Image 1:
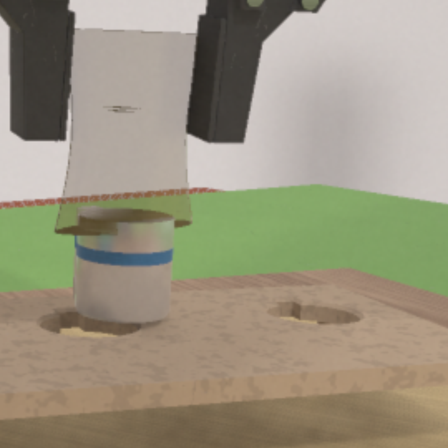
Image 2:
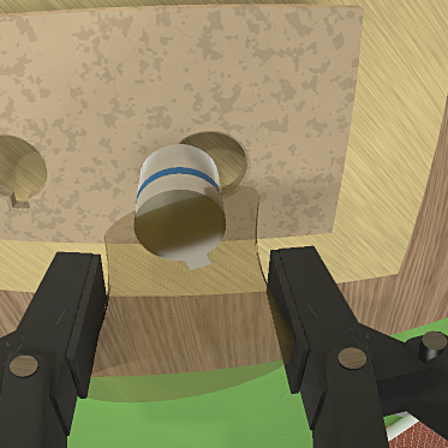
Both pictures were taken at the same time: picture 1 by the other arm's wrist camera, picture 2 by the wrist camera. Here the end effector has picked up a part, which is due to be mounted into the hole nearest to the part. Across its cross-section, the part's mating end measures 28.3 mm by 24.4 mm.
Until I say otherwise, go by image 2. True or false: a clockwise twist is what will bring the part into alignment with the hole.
True

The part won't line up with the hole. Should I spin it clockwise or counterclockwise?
Spin it 20° clockwise.

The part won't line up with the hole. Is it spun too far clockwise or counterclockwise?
It's spun 20° too far counterclockwise.

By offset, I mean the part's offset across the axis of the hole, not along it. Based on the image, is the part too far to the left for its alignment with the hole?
Yes
